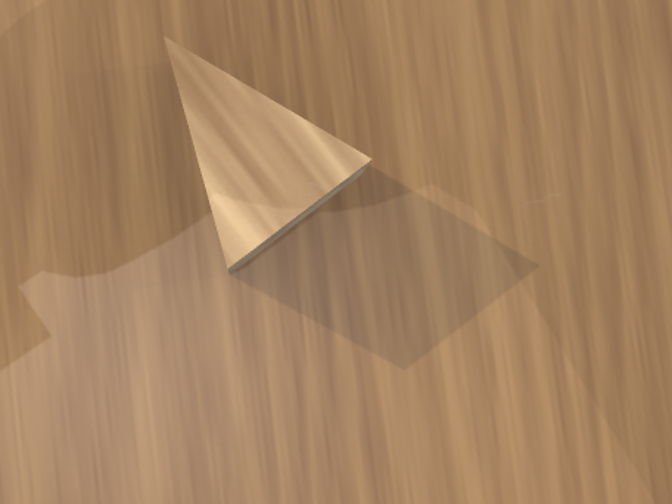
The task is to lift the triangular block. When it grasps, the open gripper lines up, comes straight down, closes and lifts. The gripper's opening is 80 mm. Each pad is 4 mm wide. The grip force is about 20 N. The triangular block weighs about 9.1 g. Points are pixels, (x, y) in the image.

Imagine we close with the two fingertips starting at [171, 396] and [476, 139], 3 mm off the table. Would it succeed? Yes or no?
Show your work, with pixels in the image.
Way in: clear.
Between the pads: nothing. They close 7 mm to the side of it.
Answer: No
